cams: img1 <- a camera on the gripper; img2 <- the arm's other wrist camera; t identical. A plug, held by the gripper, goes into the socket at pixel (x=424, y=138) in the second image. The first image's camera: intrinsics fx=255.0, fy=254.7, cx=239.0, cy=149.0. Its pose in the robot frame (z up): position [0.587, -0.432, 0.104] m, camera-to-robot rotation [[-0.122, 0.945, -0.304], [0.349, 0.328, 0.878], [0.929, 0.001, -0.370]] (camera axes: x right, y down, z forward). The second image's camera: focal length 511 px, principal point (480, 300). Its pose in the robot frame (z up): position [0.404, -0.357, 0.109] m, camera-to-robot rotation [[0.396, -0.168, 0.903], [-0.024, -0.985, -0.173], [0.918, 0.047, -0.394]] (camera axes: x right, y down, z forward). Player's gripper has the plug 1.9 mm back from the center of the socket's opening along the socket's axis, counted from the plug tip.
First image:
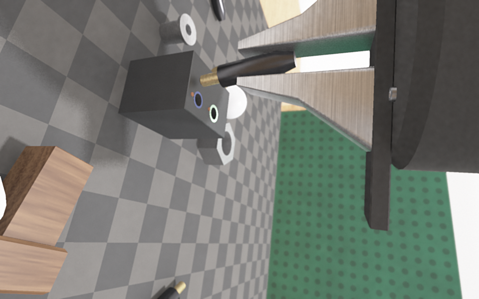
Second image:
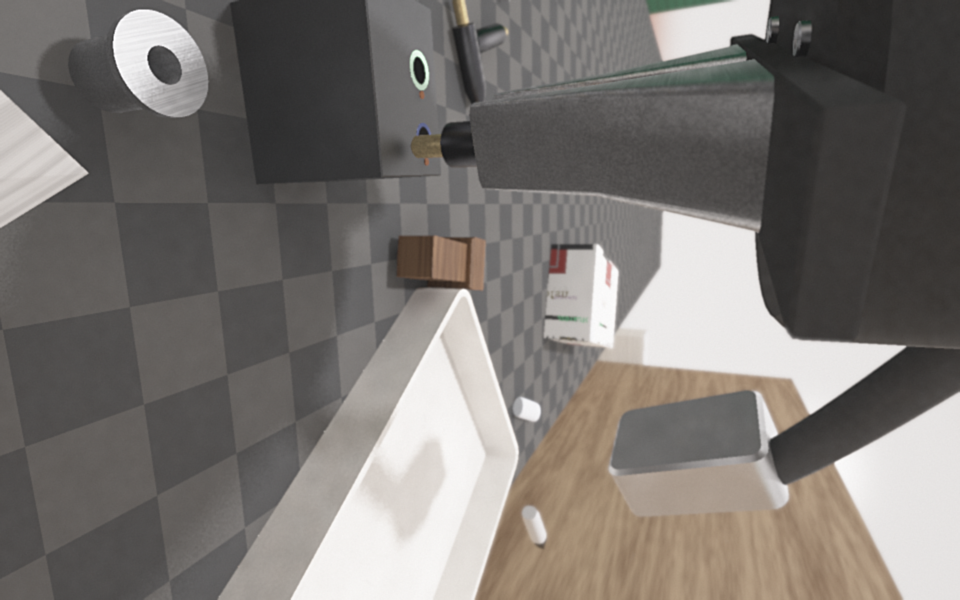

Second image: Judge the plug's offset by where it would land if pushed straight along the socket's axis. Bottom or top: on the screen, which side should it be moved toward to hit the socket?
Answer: top
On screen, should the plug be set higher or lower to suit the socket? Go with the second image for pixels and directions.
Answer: higher
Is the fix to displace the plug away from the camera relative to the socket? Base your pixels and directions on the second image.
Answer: Yes
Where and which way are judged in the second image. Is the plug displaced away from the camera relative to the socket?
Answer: No
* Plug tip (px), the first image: (201, 81)
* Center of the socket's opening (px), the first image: (198, 99)
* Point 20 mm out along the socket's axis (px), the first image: (236, 96)
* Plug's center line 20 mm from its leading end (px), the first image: (239, 72)
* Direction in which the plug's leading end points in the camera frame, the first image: [-0.92, 0.11, 0.37]
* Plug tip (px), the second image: (415, 147)
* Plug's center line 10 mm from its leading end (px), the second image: (448, 145)
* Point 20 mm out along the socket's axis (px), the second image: (493, 132)
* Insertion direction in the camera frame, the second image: [-0.92, -0.05, 0.39]
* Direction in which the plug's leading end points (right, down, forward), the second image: [-0.87, -0.10, 0.48]
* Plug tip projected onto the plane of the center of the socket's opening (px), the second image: (408, 147)
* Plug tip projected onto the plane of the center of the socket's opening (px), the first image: (198, 81)
